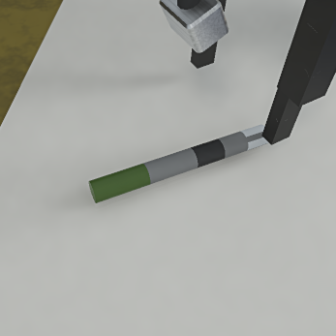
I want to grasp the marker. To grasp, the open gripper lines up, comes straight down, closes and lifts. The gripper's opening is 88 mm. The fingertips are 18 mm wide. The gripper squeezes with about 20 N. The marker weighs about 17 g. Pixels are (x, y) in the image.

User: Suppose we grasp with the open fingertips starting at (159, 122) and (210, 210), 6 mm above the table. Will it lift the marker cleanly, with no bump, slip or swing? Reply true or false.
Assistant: true
